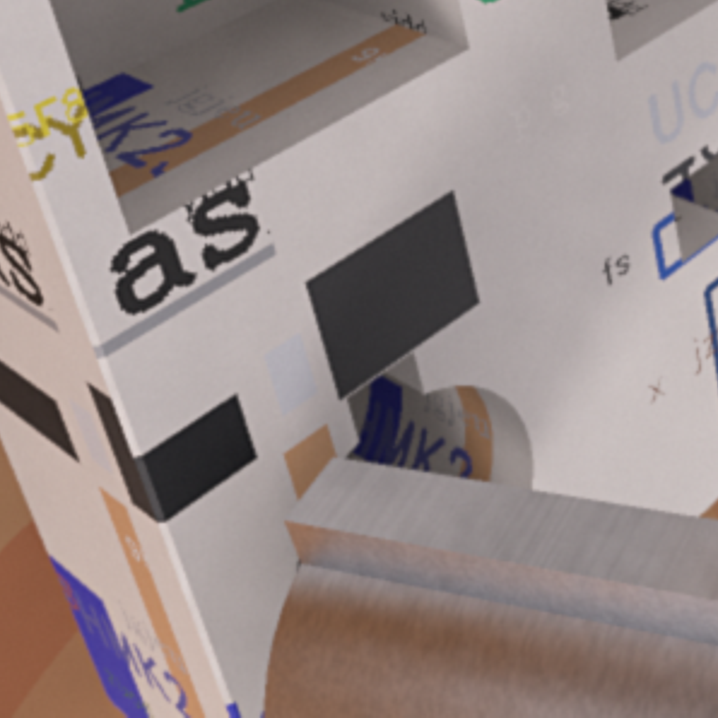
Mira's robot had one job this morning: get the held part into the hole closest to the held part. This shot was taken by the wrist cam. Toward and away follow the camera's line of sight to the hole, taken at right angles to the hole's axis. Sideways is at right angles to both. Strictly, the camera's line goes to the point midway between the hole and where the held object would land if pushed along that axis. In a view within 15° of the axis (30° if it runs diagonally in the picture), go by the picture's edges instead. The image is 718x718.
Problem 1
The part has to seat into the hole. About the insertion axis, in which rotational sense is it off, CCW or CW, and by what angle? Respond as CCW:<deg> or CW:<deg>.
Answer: CCW:3
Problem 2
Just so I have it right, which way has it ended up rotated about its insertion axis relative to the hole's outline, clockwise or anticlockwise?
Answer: Anticlockwise
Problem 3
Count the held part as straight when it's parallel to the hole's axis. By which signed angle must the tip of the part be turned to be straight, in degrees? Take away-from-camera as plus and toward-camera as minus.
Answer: +7°
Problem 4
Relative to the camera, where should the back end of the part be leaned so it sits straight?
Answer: Toward the camera
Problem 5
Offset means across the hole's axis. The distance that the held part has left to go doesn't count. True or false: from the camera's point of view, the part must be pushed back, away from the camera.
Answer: True
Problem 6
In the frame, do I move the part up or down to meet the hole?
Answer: up
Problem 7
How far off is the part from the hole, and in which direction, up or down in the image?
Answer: 11.9 mm down
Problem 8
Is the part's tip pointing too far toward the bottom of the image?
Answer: Yes
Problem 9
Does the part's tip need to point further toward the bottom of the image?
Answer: No
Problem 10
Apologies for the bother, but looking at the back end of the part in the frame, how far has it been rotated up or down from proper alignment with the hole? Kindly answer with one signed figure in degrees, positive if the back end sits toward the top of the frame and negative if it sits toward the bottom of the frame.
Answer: +18°
